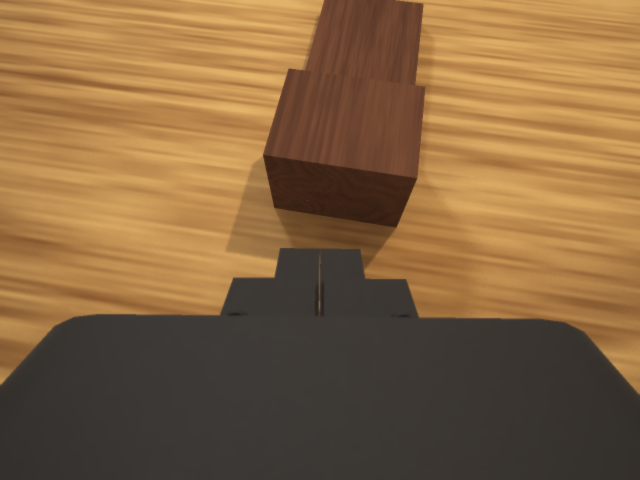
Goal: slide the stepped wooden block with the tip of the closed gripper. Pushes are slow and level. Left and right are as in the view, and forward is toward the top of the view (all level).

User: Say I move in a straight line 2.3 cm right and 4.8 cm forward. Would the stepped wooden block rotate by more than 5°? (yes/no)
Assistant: yes

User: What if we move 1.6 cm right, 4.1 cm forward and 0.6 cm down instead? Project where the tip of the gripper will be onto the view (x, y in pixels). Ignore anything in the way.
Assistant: [359, 175]
